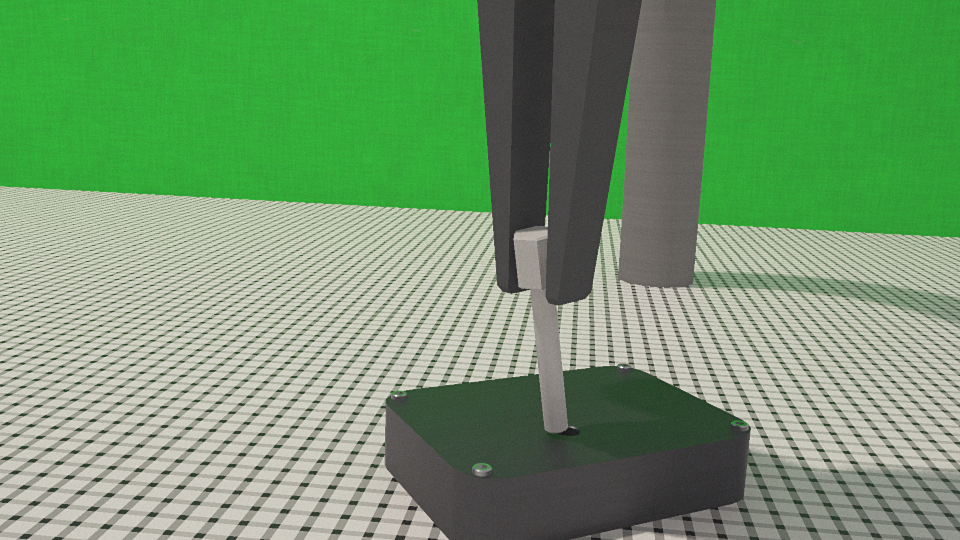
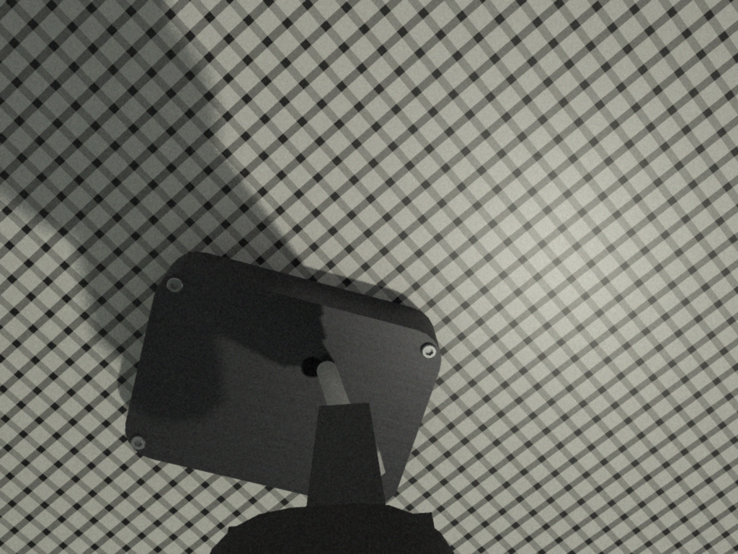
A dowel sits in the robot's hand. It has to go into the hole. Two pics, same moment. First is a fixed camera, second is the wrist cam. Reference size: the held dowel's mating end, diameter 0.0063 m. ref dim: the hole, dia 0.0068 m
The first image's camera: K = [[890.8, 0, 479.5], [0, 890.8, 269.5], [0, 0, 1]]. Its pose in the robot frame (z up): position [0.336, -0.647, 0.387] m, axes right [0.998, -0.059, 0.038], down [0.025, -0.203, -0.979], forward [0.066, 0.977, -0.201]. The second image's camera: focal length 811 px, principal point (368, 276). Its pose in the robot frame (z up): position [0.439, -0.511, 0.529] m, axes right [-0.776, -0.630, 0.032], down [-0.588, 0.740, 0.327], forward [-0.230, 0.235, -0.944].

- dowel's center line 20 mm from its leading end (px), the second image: (337, 400)
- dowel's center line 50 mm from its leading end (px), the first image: (538, 251)
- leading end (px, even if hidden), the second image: (326, 369)
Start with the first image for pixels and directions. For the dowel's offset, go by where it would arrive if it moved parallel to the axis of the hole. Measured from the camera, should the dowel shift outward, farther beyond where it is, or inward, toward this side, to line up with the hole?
Outward
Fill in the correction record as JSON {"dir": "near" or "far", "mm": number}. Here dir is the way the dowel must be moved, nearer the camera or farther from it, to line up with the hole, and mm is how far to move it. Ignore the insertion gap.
{"dir": "far", "mm": 3}
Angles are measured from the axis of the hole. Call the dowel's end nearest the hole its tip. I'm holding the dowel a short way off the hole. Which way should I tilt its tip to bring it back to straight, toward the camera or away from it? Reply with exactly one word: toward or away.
toward
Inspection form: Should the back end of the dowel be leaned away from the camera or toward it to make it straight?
The back end should be leaned 6° away from the camera.
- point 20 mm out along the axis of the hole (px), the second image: (310, 397)
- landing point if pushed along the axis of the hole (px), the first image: (556, 434)
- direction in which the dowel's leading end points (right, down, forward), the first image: [0.11, 0.95, 0.29]
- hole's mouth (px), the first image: (567, 430)
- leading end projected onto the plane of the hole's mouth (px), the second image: (326, 367)
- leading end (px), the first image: (556, 428)
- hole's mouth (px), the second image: (312, 367)
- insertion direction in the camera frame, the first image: [-0.04, 0.98, 0.20]
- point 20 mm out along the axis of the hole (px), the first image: (571, 360)
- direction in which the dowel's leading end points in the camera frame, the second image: [-0.20, -0.35, 0.91]
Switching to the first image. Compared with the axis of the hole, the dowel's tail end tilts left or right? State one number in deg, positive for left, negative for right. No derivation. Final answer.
8
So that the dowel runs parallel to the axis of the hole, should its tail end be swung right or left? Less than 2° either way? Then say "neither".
right
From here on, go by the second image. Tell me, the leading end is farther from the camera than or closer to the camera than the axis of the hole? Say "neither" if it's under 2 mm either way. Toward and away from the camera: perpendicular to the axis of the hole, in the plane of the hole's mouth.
neither
